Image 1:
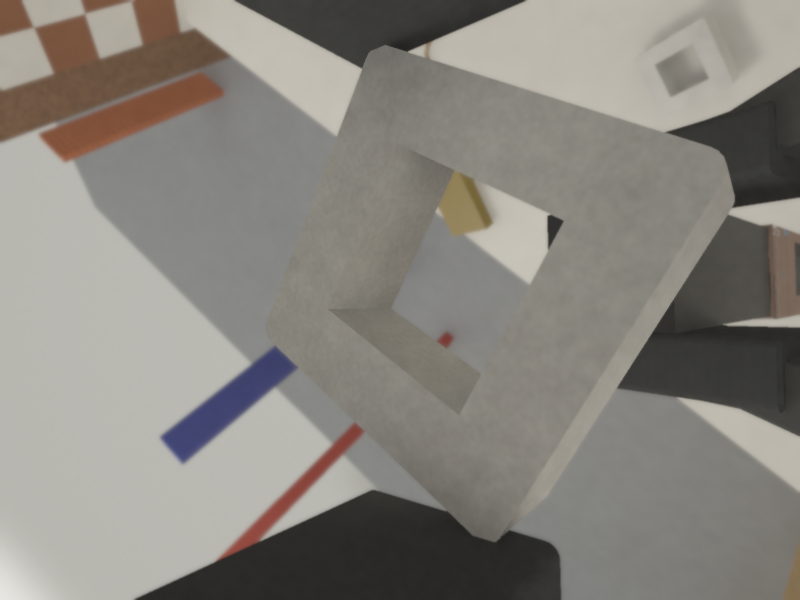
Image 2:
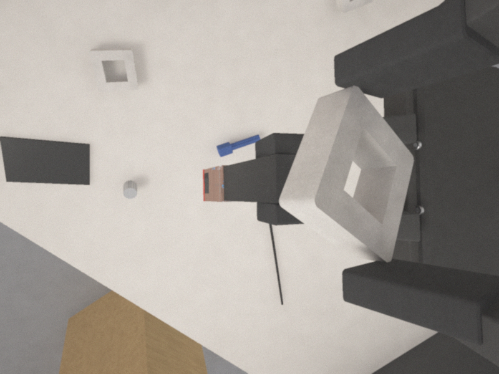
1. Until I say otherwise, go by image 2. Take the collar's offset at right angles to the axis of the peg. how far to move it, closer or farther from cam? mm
farther, 3 mm
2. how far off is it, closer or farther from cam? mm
closer, 3 mm
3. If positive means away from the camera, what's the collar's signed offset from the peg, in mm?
-3 mm
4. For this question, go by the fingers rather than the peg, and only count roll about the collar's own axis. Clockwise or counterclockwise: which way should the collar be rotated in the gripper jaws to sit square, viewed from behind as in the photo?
Counterclockwise
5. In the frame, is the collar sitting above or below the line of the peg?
Below
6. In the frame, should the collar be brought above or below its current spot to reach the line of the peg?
Above
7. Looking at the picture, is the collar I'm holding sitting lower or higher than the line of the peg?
lower
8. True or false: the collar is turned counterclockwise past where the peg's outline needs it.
False
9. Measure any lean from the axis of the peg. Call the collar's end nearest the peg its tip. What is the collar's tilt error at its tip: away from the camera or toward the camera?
The tip is off by 11° toward the camera.
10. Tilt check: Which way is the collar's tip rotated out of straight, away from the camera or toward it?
The tip is rotated 11° toward the camera.
